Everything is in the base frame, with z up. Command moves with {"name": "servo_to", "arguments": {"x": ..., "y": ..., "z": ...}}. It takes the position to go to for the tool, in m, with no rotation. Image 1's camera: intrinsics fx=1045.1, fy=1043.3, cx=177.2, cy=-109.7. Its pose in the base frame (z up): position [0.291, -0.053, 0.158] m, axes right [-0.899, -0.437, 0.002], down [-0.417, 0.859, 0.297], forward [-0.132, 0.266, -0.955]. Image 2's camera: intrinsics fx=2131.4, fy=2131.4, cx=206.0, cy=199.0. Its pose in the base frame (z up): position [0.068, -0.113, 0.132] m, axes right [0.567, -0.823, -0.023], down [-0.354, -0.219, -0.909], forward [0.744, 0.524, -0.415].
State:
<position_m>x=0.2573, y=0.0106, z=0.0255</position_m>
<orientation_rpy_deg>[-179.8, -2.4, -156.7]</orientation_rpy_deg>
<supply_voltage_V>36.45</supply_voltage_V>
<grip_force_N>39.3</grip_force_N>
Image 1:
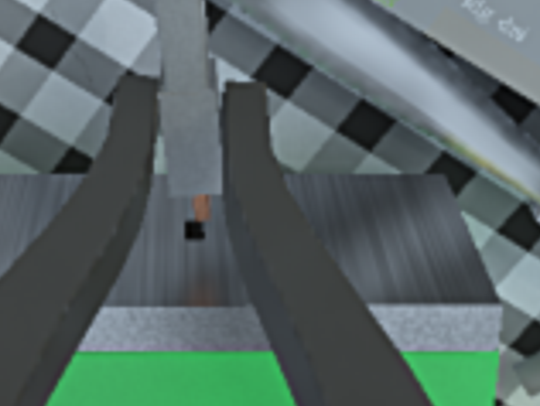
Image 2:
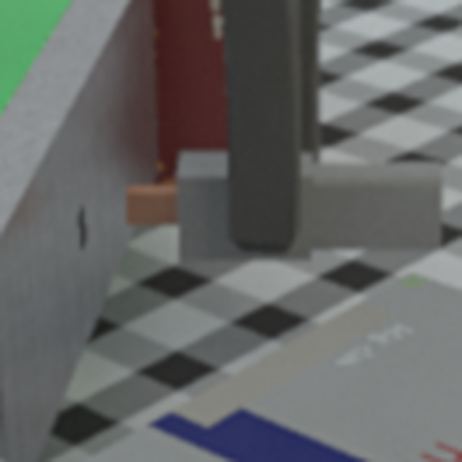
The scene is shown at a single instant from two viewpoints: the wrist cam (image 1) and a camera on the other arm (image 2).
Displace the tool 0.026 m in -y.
{"name": "servo_to", "arguments": {"x": 0.2573, "y": -0.0154, "z": 0.0255}}
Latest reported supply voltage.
36.45 V
